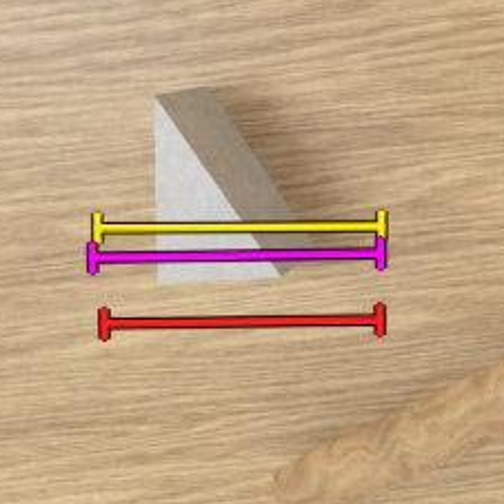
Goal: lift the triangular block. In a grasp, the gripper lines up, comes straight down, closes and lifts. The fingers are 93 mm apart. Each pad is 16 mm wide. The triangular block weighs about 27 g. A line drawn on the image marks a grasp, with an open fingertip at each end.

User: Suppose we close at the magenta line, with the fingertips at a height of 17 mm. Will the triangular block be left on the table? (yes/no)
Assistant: no
